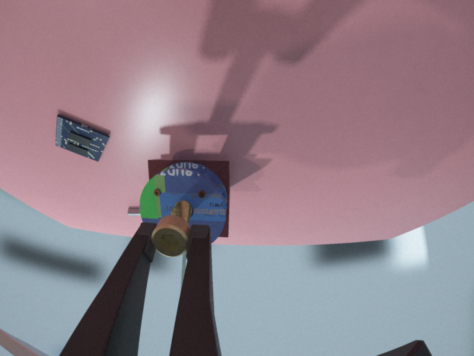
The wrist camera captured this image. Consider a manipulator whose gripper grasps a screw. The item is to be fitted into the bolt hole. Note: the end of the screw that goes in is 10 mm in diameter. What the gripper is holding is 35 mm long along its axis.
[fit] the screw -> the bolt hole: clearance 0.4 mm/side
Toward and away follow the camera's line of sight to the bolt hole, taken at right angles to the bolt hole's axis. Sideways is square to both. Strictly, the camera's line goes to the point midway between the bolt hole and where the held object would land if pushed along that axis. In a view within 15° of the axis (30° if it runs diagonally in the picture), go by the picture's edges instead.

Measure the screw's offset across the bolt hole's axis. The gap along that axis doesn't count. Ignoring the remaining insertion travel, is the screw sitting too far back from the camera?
No.
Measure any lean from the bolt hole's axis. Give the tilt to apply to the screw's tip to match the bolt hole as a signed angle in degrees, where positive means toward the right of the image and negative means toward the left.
+3°
